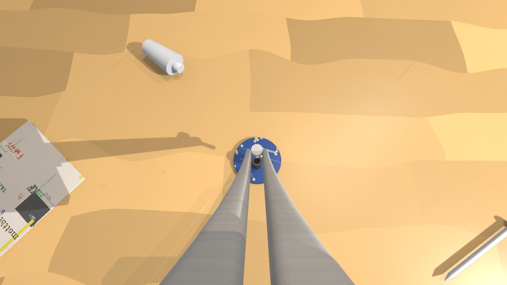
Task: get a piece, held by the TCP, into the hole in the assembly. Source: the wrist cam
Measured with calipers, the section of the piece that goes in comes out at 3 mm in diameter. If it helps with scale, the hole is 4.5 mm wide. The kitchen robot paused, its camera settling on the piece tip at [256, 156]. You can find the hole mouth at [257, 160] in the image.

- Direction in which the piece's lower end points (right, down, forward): [0.00, 0.26, 0.97]
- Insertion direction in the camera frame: [-0.02, 0.29, 0.96]
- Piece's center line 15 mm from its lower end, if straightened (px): [257, 150]
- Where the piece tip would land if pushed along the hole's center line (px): [256, 159]
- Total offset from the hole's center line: 1.1 mm
